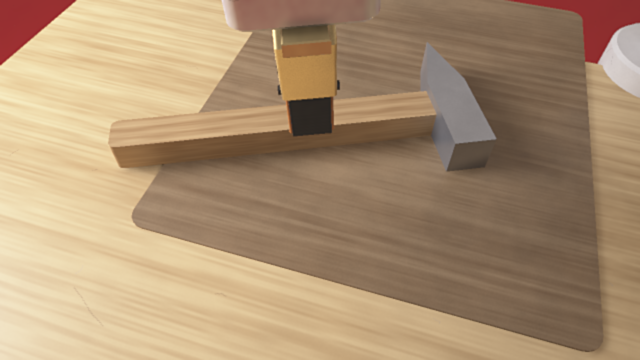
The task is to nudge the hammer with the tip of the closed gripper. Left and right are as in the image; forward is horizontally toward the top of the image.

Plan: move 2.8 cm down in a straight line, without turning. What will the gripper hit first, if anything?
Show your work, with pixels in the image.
Path of the gripper's tip: (311, 120) to (311, 155)
Height above the table: 7.9 cm to 5.0 cm
Nothing is in the way.
Answer: Nothing
